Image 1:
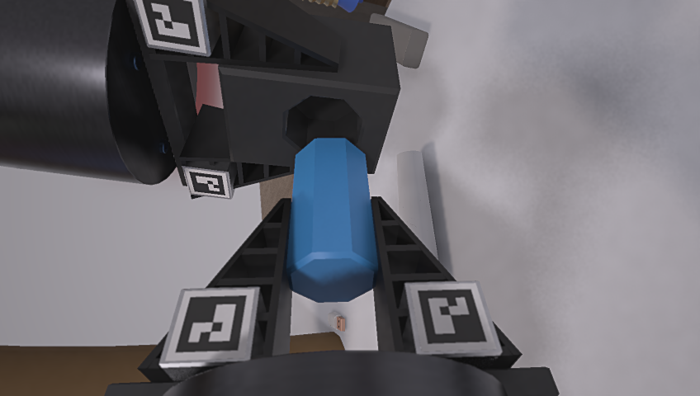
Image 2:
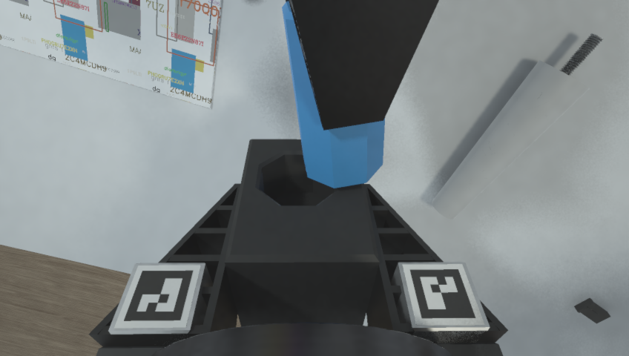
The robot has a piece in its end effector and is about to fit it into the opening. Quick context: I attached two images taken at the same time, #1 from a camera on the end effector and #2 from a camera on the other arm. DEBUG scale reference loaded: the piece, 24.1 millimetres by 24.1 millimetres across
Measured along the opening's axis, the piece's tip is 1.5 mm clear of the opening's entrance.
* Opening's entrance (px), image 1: (323, 130)
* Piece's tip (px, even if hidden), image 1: (330, 163)
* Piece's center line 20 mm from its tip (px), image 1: (331, 203)
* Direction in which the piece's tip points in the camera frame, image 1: [-0.04, -0.72, 0.69]
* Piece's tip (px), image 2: (342, 164)
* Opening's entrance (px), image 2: (298, 175)
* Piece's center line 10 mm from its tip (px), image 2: (340, 138)
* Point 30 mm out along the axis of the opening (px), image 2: (298, 89)
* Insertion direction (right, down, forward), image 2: [-0.02, 0.74, 0.67]
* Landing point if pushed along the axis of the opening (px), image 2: (341, 167)
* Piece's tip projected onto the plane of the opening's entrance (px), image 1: (330, 160)
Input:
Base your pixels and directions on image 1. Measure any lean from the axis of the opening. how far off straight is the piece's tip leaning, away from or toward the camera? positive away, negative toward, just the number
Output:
+7°
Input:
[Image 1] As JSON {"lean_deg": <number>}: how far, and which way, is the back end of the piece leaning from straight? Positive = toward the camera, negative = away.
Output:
{"lean_deg": 7}
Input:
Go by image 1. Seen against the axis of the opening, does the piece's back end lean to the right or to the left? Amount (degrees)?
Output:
1 deg right
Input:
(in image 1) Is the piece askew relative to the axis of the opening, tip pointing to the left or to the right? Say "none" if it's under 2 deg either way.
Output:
none
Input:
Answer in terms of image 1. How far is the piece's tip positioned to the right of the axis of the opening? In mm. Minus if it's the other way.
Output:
2.8
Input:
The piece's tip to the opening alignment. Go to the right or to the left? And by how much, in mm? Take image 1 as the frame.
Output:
2.8 mm left
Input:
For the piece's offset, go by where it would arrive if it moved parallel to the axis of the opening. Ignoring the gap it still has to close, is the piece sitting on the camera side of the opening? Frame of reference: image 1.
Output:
No
